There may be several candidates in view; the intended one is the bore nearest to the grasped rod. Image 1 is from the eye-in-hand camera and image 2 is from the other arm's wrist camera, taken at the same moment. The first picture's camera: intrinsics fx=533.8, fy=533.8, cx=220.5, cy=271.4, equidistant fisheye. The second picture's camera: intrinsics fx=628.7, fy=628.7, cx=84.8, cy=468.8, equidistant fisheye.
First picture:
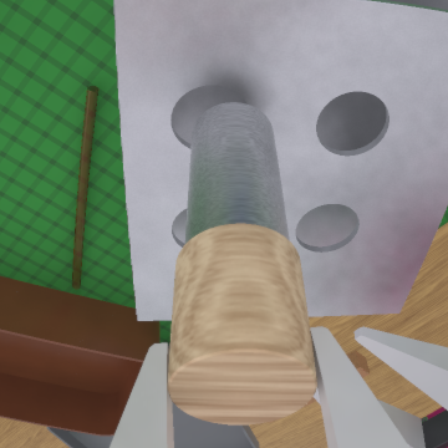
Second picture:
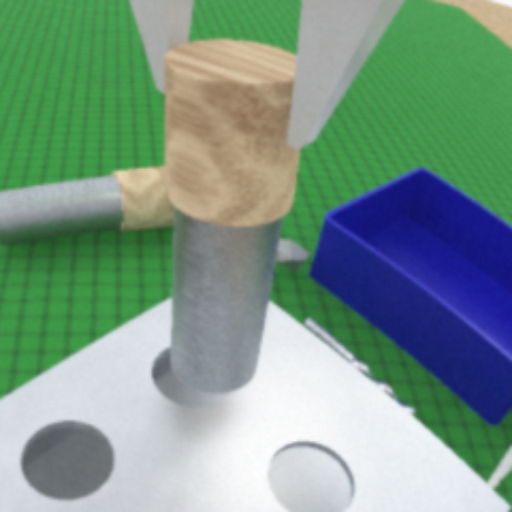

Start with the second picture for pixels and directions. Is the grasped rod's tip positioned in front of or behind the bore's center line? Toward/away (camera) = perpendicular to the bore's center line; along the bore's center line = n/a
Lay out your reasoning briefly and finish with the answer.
The second picture: tip at [213, 364], bore at [193, 373]
The first picture: tip at [232, 134], bore at [211, 120]
Let g be the gap along the axis, d the offset away from the second picture's camera, and s the offset to the right in the second picture
s ≈ 6.3 mm
In the second picture it looks 4.4 mm out along the axis: 0.65 g + 0.76 d - 0.02 s = 4.4
In the first picture it looks 6.3 mm out along the axis: 0.52 g - 0.74 d - 0.42 s = 6.3
Solving: g = 11.6 mm, d = -4.0 mm
Final answer: In front
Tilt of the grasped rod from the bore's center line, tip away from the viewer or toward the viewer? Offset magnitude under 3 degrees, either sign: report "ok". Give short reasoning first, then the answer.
Tip at [213, 364]
50 mm back along its center line: [224, 247]
If it were straight, that would be at [233, 252]
The difference has a component of 3.9 px away from the viewer
At about 2.05 px/mm, that's 3.9 / 2.05 = 1.9 mm
Its rear end leans asin(1.9 / 50) = 2° that way, so its tip points toward the viewer
Final answer: ok
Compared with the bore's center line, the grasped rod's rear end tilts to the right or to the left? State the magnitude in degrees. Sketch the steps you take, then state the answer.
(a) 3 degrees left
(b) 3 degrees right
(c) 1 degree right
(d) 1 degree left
Tip at [213, 364]
50 mm back along its center line: [224, 247]
If it were straight, that would be at [233, 252]
The difference has a component of 9.5 px to the left
At about 3.43 px/mm, that's 9.5 / 3.43 = 2.8 mm
Its rear end leans asin(2.8 / 50) = 3° that way, so its tip points to the right
Final answer: a
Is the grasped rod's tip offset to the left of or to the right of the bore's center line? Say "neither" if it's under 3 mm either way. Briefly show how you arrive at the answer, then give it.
Tip at [213, 364], bore at [193, 373]
Gap along the axis ≈ 11.6 mm
Pushed straight in, it lands at [209, 385]
Its miss has a component of 17.2 px to the right
Scale that way ≈ 2.73 px/mm
Offset = 17.2 / 2.73 = 6.3 mm
Final answer: Right
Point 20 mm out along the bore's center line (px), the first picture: [214, 148]
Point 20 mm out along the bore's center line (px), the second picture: [199, 336]
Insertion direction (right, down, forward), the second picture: [0.03, 0.52, 0.85]
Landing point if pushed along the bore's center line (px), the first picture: [230, 119]
